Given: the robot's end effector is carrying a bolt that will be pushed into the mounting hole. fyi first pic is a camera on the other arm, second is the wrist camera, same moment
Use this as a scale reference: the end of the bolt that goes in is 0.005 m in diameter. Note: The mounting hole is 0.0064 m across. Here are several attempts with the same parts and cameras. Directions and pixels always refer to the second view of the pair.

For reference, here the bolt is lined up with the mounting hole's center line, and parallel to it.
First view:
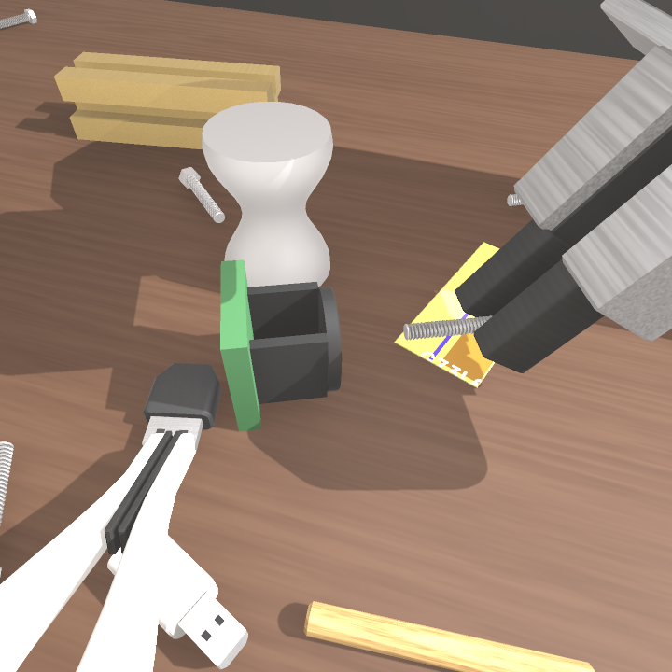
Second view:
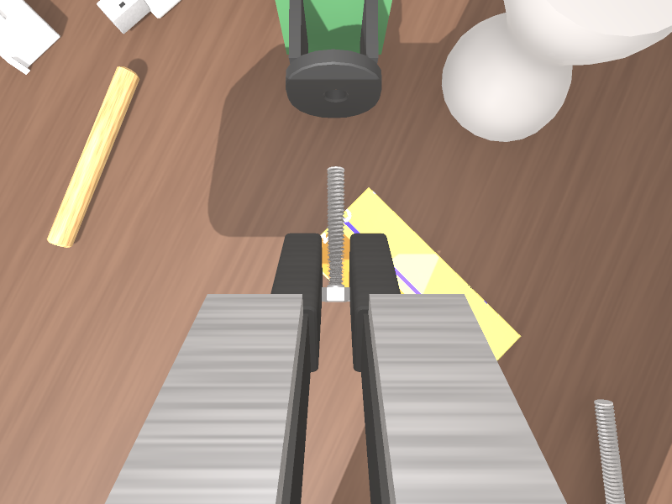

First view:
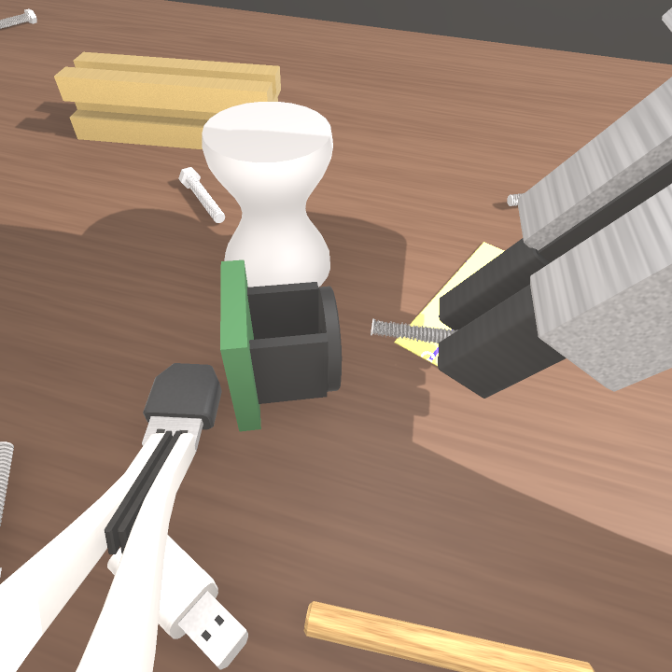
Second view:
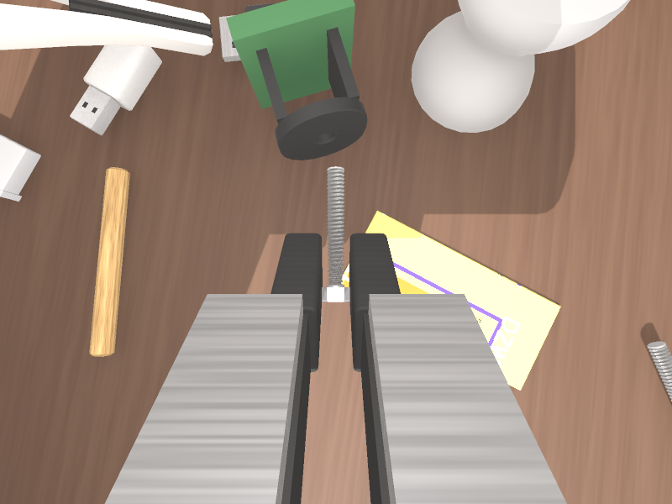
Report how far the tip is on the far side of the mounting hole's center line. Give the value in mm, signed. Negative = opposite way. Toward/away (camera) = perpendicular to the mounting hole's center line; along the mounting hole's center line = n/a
-3.8
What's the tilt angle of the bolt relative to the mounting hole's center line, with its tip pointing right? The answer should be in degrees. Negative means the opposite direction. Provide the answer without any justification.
17
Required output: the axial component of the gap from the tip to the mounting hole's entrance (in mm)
10.6 mm

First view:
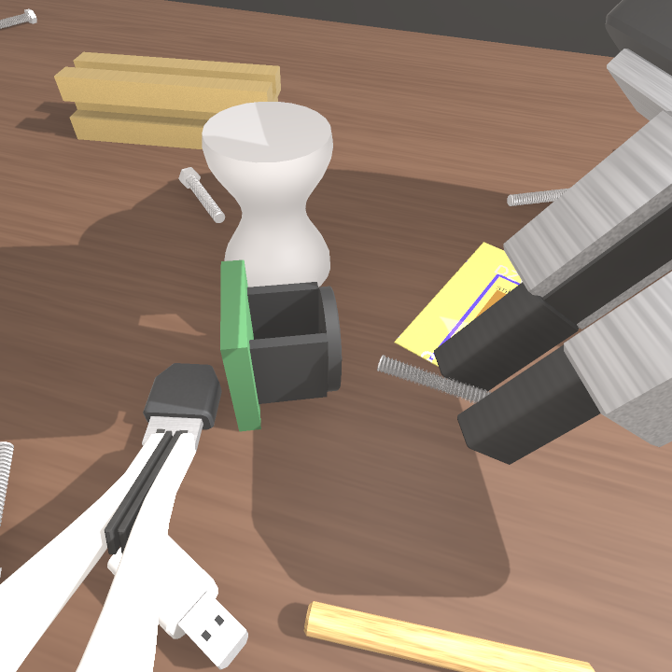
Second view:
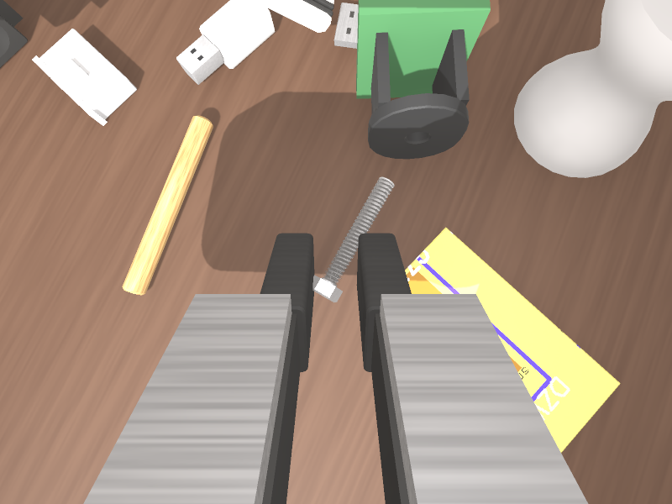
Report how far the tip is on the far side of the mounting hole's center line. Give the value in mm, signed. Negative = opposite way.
0.6
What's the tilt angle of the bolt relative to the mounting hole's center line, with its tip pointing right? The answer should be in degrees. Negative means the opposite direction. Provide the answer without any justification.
30
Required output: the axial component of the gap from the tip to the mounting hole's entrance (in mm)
11.7 mm

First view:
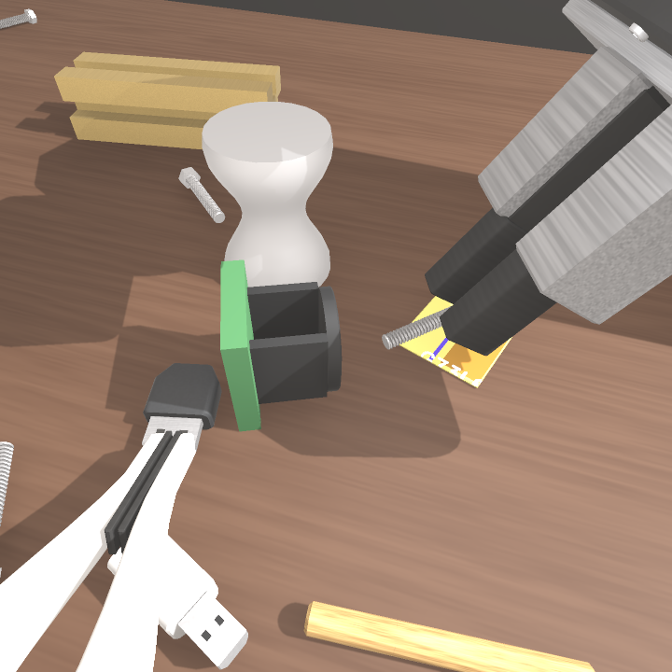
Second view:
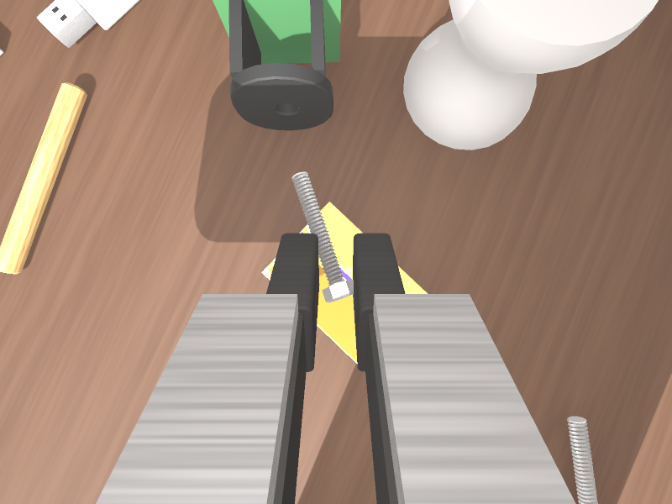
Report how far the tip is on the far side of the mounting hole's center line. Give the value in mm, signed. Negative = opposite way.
6.5
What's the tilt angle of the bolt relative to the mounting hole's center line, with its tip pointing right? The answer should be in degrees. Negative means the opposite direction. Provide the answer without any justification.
-17
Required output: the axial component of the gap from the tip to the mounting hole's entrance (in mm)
16.2 mm

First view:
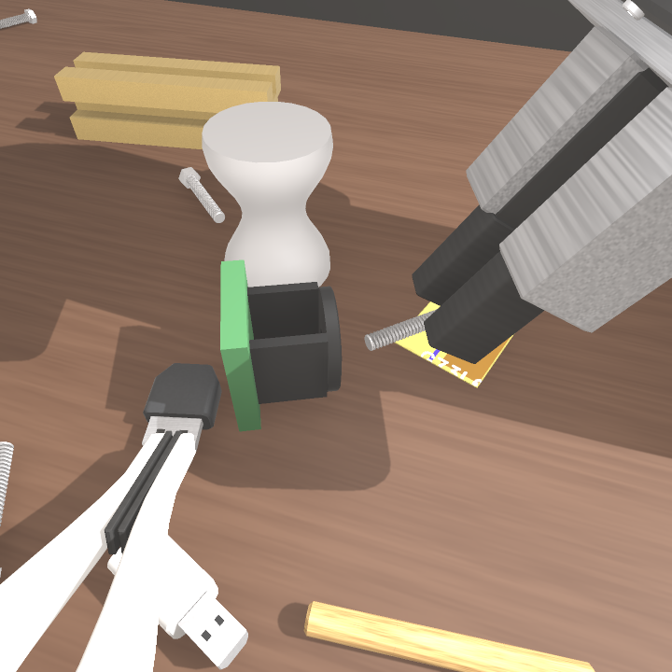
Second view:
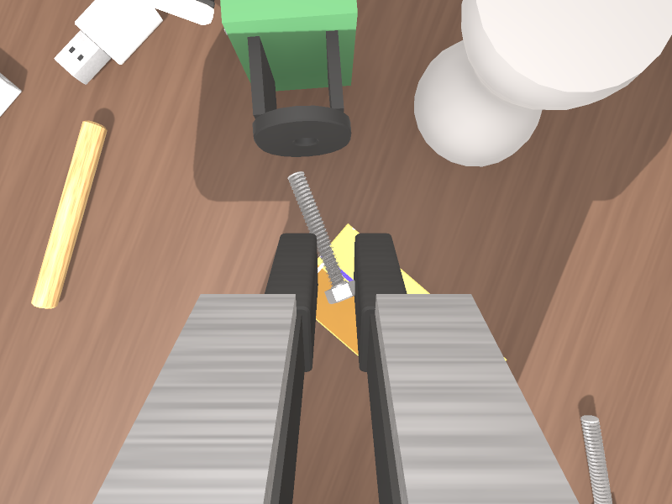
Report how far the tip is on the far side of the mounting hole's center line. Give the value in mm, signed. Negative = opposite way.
-0.5
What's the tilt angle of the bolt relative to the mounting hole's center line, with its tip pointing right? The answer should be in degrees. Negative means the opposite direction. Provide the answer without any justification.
-17
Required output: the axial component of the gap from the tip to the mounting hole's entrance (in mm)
9.2 mm
